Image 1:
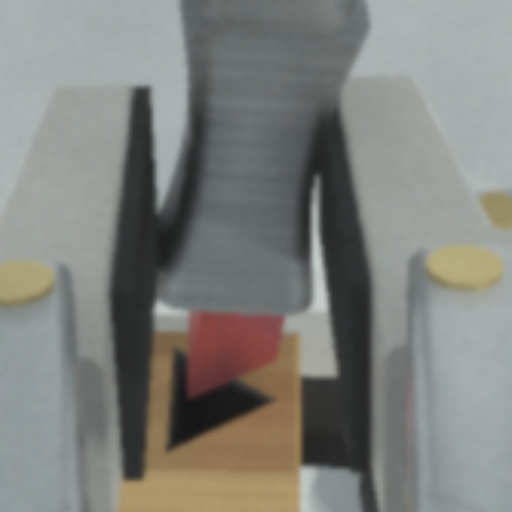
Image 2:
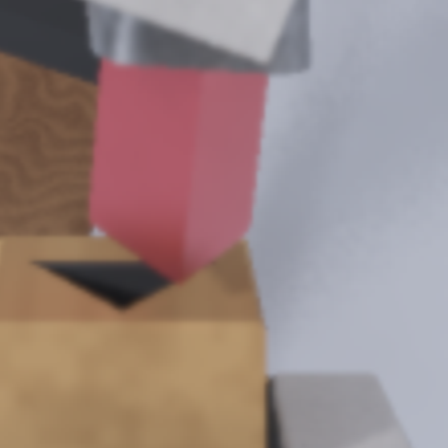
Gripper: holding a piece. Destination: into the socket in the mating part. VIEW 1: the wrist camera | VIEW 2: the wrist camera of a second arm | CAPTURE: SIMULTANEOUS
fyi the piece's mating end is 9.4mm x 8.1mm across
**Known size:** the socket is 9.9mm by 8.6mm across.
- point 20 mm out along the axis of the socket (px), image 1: (197, 258)
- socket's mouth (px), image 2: (122, 276)
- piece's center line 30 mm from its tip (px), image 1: (255, 111)
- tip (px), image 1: (217, 359)
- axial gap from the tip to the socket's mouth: 2.0 mm
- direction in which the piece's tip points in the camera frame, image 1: [-0.11, 0.78, 0.62]
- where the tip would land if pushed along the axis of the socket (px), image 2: (172, 281)
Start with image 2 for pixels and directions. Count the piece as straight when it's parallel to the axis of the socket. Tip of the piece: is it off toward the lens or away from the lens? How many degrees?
Away from the lens, 7°
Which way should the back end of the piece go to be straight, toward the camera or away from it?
Away from the camera, by 7°.
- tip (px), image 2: (172, 247)
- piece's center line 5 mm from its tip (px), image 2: (181, 165)
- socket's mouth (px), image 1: (205, 399)
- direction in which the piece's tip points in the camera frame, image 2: [-0.08, 0.90, 0.42]
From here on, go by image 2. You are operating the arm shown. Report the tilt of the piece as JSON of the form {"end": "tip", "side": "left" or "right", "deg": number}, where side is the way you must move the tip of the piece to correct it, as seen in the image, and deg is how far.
{"end": "tip", "side": "right", "deg": 5}
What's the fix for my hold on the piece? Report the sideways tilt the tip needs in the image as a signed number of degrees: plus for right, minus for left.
5°
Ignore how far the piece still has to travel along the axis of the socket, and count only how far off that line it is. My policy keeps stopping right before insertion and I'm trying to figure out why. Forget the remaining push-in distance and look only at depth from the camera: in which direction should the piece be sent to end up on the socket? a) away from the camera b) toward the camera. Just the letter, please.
a
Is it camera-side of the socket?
Yes.
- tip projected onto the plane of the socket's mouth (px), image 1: (218, 372)
